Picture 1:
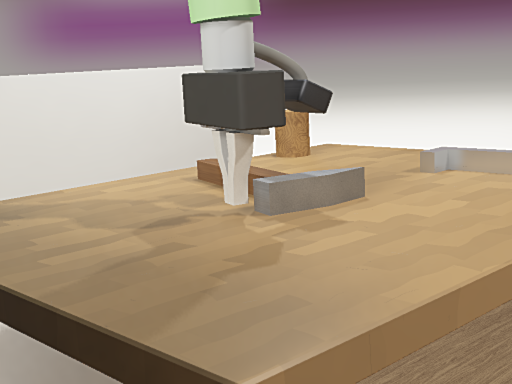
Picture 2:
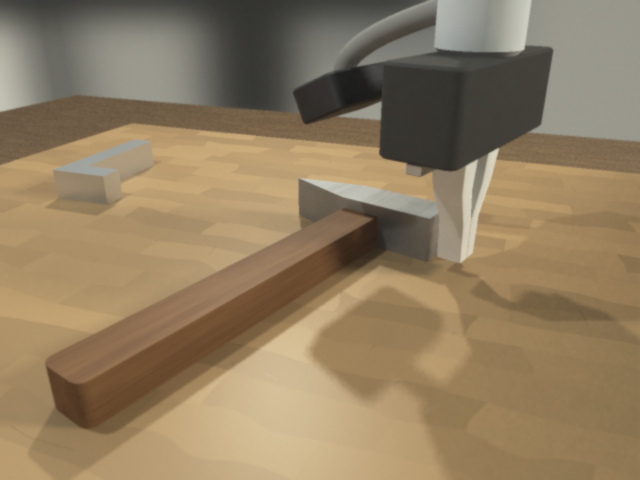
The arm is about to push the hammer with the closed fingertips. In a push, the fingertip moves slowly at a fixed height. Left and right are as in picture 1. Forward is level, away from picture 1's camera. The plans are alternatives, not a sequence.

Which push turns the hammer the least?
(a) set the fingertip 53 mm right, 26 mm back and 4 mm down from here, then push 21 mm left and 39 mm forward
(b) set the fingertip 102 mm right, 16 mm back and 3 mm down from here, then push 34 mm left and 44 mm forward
(b)
